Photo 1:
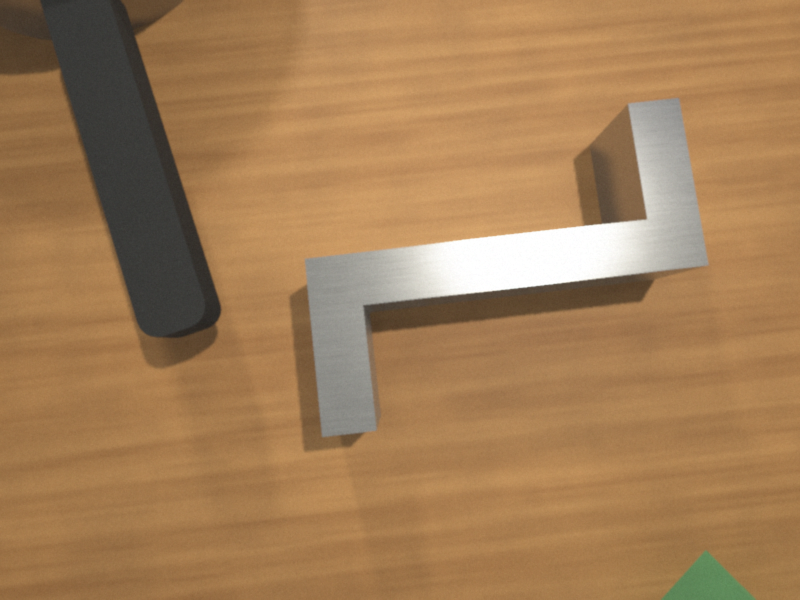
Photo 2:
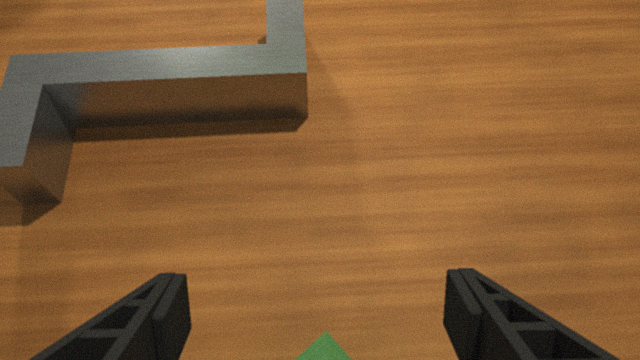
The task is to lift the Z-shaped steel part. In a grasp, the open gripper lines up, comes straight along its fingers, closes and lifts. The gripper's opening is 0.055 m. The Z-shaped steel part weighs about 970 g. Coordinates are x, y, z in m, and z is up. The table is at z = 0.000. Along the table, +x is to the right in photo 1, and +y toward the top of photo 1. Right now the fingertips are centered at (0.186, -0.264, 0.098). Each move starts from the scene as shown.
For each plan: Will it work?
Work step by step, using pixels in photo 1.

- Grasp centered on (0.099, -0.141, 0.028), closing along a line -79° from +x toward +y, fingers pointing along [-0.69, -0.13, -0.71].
Open fingertips: (456, 169) and (489, 326)
Their height above the table: 0.028 m
Way in: clear.
The fingers overlap it by 0.015 m from their tips.
Width at the pads: 0.017 m
Once gripped, the pads press on it head-on.
Weight: about 970 g
Center of mass: (496, 270)
The pads can hold that.
Answer: Yes.

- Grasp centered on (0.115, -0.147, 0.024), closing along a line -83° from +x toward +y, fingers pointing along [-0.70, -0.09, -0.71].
Open fingertips: (506, 190) and (530, 345)
Their height above the table: 0.024 m
Way in: clear.
The fingers overlap it by 0.022 m from their tips.
Width at the pads: 0.017 m
Once gripped, the pads press on it head-on.
Weight: about 970 g
Center of mass: (496, 270)
The pads can hold that.
Answer: Yes.
